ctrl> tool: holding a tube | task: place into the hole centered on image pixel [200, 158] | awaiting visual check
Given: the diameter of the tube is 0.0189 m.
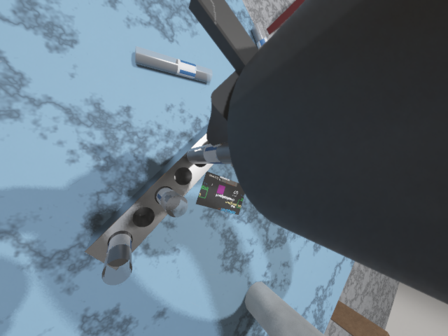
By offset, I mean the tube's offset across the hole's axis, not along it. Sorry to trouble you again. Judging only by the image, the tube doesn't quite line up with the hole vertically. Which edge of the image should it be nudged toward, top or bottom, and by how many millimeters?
Bottom, 4 mm

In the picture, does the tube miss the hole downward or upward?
It misses upward in the picture.

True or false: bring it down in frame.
True

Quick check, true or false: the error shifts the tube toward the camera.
True

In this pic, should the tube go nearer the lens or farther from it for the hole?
Farther
